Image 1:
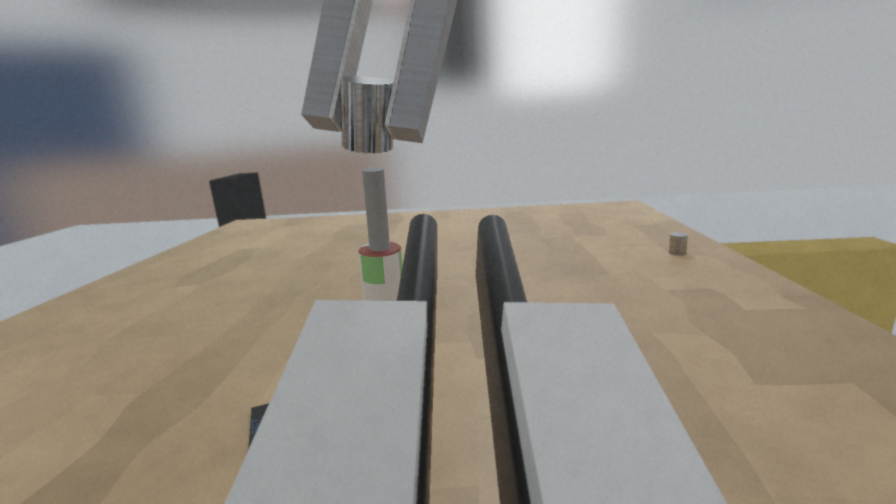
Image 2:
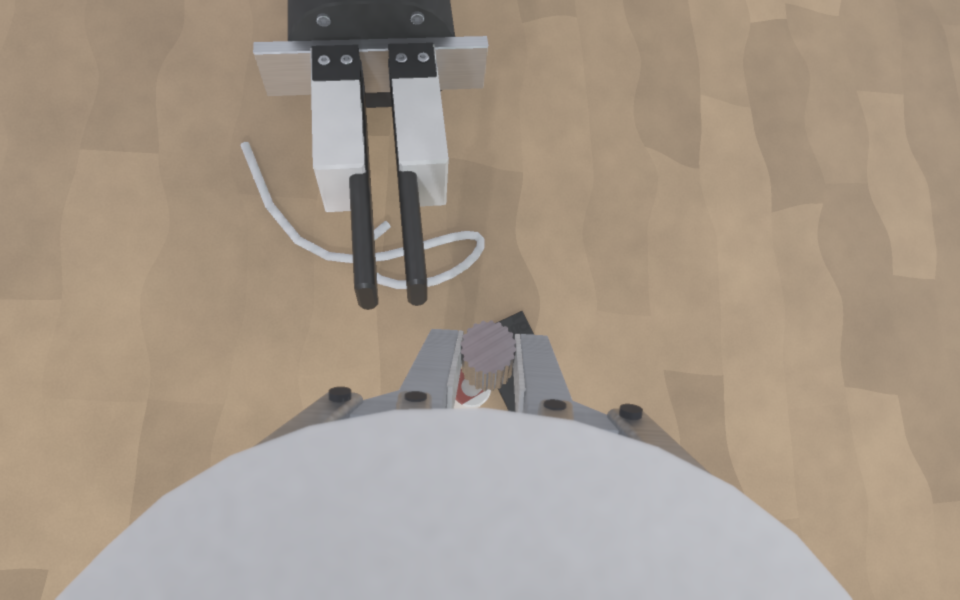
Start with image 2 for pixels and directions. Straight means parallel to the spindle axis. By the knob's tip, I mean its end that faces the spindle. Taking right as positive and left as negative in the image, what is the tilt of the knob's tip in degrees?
7°

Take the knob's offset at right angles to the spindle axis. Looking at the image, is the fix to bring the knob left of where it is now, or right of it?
The fix is to bring it left.

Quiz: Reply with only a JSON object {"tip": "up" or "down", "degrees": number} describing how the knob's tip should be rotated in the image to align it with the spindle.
{"tip": "up", "degrees": 6}

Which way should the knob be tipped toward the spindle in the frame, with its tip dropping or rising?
rising

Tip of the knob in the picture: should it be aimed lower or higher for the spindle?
higher

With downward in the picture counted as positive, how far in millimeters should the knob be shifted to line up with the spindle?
+1.1 mm

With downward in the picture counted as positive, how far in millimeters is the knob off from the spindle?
-1.1 mm

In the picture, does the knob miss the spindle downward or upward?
It misses upward in the picture.
